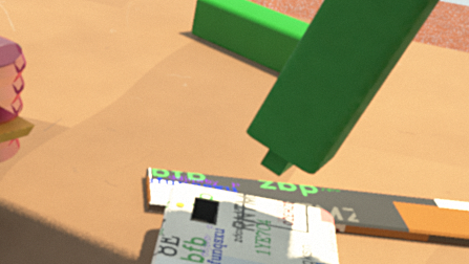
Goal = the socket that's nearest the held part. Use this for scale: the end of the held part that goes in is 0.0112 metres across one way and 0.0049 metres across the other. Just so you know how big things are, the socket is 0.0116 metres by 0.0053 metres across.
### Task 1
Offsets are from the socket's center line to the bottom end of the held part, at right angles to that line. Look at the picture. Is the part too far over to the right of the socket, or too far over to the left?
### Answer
right

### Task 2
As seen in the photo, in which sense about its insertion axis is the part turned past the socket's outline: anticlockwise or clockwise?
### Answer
clockwise

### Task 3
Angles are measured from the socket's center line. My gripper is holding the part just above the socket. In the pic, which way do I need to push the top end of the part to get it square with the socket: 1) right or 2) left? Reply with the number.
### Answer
2

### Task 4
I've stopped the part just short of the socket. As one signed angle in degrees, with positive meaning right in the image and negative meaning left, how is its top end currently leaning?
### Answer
17°

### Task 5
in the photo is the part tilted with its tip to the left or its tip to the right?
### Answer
left
